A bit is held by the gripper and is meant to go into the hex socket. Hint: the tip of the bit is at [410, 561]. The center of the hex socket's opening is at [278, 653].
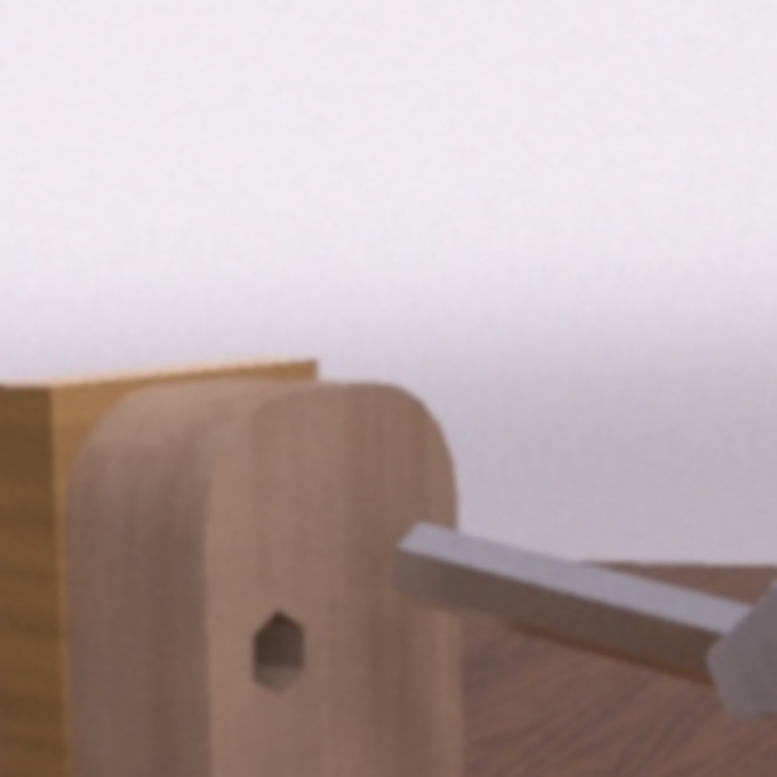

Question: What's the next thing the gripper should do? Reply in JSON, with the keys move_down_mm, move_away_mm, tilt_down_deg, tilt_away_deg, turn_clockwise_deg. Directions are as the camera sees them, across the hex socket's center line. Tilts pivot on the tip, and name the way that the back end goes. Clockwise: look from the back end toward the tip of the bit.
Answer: {"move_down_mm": 9.6, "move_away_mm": -10.6, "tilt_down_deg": -8, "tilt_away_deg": -8, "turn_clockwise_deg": 0}

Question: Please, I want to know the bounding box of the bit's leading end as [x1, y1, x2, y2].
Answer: [391, 528, 429, 594]

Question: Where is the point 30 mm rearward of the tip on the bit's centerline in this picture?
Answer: [710, 641]

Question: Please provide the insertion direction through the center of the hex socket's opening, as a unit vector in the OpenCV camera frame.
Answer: [-0.63, -0.06, 0.77]

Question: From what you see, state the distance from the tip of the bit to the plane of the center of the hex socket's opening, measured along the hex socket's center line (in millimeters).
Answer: 5.2 mm

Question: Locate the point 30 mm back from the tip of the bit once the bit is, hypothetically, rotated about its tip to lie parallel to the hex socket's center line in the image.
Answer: [693, 586]

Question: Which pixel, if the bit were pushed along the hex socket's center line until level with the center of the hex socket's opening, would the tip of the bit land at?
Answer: [366, 557]

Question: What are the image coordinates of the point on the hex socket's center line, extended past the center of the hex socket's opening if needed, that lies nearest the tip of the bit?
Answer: [322, 658]
